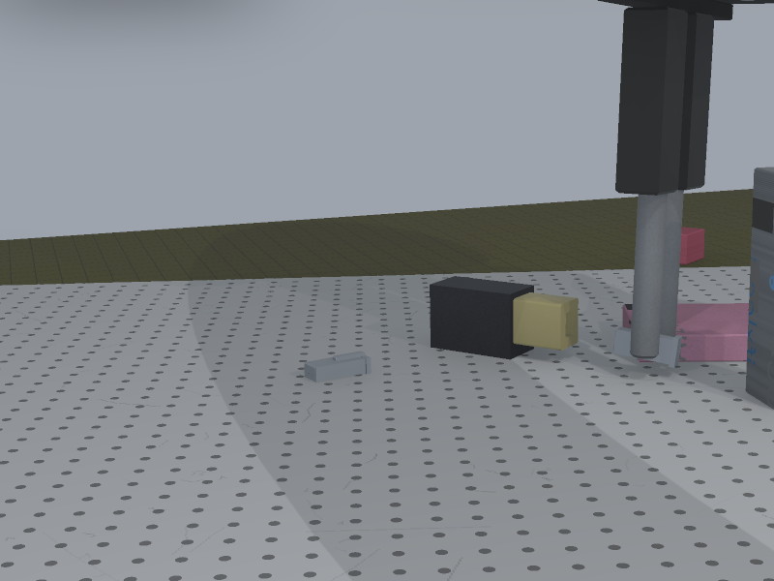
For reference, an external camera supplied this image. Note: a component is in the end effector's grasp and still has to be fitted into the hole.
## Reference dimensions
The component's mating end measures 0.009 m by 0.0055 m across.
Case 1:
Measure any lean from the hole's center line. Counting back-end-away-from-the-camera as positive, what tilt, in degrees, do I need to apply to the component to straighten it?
-11 degrees
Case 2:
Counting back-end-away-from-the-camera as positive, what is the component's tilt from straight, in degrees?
11 degrees
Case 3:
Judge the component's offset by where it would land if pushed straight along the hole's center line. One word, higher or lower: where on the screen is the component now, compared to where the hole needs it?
lower
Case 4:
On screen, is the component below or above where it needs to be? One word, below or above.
below
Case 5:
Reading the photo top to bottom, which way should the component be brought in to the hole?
Toward the top
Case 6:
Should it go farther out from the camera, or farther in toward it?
Farther out from the camera, 2.3 mm.
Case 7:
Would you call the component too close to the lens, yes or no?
Yes
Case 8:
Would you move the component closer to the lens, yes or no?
No
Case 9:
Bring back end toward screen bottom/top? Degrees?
Toward screen top, 3°
